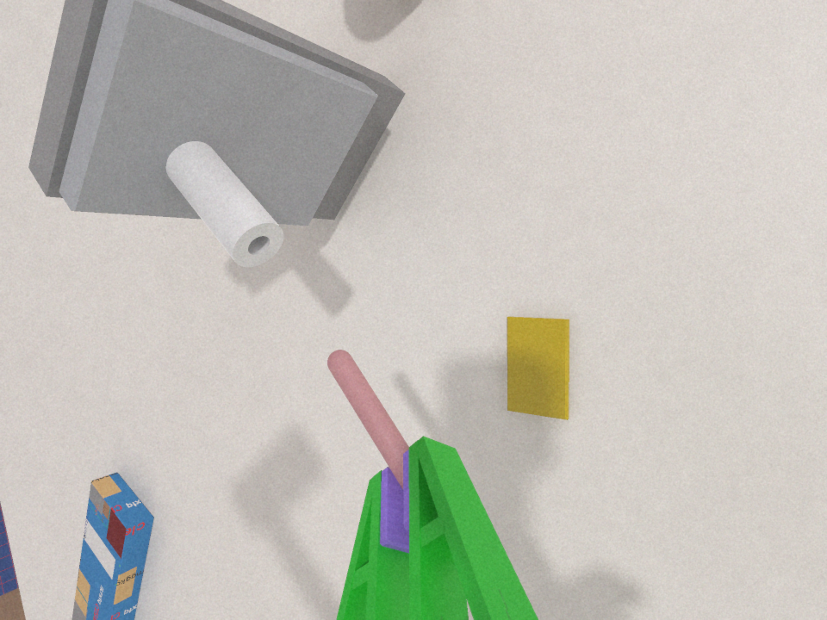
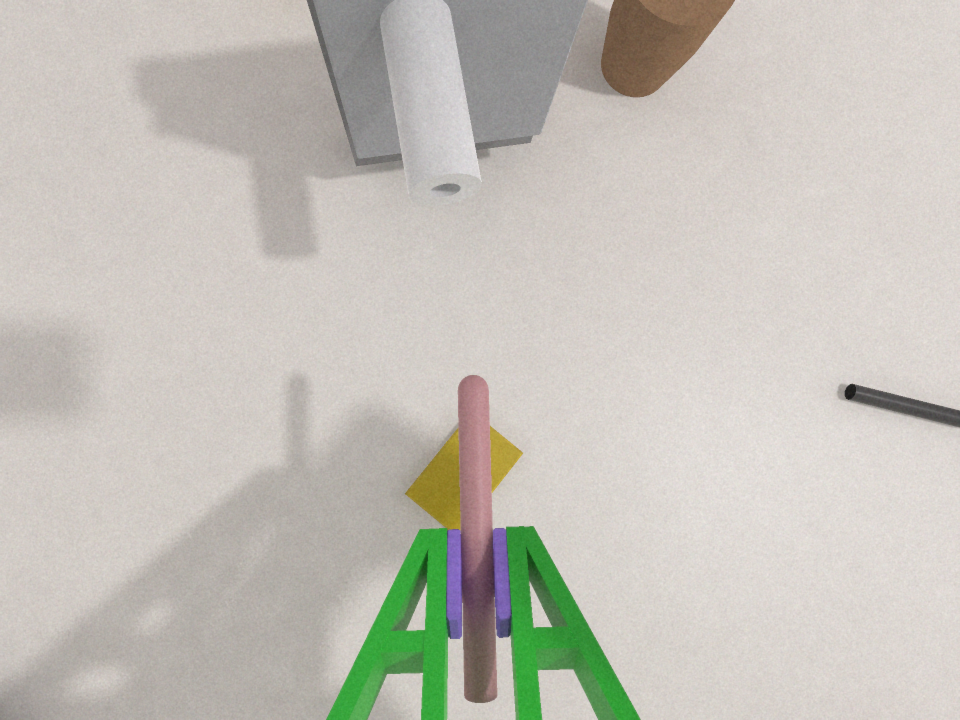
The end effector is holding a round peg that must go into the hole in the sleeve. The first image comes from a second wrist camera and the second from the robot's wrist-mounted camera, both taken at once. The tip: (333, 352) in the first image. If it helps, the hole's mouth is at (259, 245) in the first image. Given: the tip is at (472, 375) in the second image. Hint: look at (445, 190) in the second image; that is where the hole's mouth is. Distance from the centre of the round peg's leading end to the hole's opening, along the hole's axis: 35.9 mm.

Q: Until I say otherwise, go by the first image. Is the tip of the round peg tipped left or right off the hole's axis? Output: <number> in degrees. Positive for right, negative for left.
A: 7

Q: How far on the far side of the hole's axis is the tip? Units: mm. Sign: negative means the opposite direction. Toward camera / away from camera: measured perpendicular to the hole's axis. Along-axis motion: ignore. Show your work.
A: The first image: tip at (333, 352), hole at (259, 245)
The second image: tip at (472, 375), hole at (445, 190)
Let g be the gap along the axis, d the offset away from the first image's camera, and s the offset to the right in the first image
s ≈ -2.2 mm
In the first image it looks 27.6 mm out along the axis: 0.79 g + 0.61 d + 0.01 s = 27.6
In the second image it looks -0.8 mm across the axis (right is positive): -0.69 d + 0.73 s = -0.8
Solving: g = 35.9 mm, d = -1.2 mm
Answer: -1.2

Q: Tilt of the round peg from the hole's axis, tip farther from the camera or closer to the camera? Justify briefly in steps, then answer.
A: Tip at (333, 352)
20 mm back along its center line: (382, 429)
If it were straight, that would be at (390, 421)
The difference has a component of 2.1 px farther from the camera
At about 1.18 px/mm, that's 2.1 / 1.18 = 1.8 mm
Its rear end leans asin(1.8 / 20) = 5° that way, so its tip points closer to the camera
Answer: Closer
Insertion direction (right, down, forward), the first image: [-0.63, -0.68, 0.38]
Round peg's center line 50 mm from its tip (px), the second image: (480, 669)
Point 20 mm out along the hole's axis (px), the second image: (463, 291)
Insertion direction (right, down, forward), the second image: [-0.17, -0.98, 0.11]
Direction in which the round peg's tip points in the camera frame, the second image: [-0.02, -0.99, 0.13]
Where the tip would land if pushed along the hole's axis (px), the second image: (440, 186)
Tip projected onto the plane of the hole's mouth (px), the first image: (249, 248)
